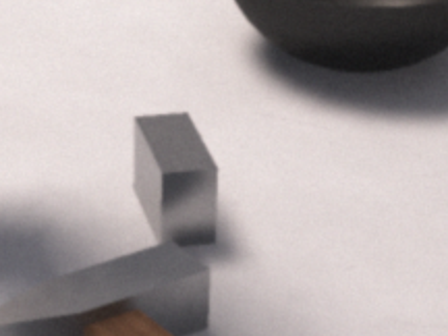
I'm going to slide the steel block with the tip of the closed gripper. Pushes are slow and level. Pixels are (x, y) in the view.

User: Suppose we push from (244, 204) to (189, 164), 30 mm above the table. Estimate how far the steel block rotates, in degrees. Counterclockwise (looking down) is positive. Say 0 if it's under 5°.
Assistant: 0
